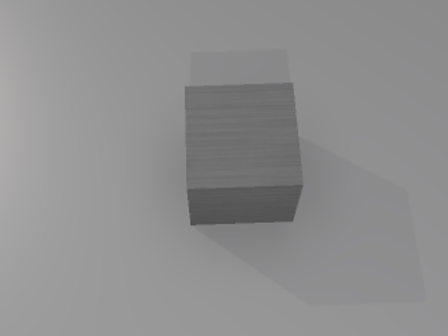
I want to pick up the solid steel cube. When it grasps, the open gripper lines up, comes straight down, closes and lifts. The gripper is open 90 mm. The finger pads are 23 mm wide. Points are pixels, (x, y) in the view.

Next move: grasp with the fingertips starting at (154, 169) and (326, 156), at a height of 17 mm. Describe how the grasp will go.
It's held firmly, and lifts cleanly.
